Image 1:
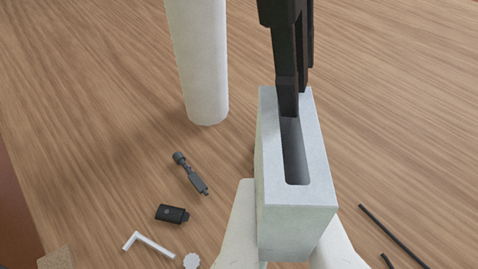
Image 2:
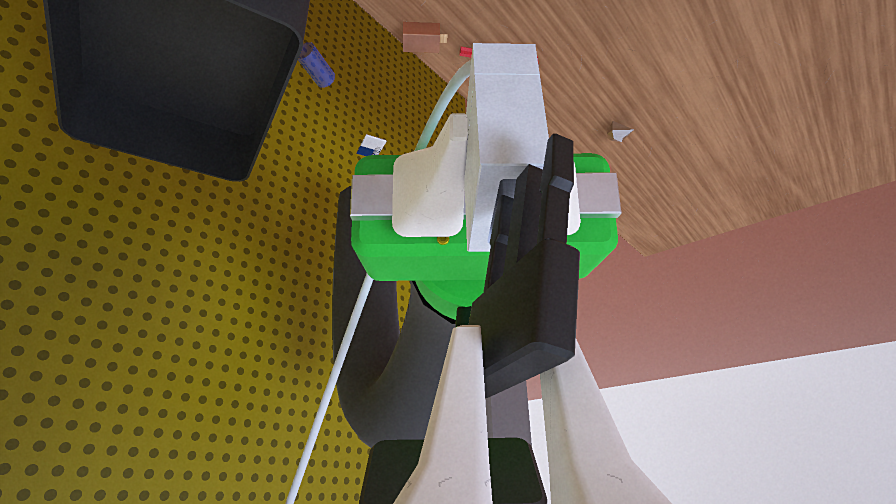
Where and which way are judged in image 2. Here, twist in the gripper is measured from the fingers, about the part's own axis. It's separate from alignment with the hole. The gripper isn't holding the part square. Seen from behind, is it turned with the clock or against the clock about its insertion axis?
It's turned with the clock.
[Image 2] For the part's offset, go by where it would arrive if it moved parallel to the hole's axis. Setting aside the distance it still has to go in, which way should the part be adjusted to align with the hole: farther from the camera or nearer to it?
Farther
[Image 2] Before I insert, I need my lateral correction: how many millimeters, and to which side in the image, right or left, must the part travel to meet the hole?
8 mm, left
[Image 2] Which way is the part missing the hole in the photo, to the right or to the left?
It's missing it to the right.
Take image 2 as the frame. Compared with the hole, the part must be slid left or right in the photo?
Left
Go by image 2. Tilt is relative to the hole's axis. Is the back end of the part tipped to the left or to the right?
left
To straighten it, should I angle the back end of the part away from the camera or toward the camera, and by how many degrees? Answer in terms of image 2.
Away from the camera, 5 degrees
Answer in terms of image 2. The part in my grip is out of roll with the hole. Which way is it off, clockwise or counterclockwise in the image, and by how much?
Clockwise, by 18°.
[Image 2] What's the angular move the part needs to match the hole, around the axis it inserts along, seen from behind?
18 degrees counterclockwise
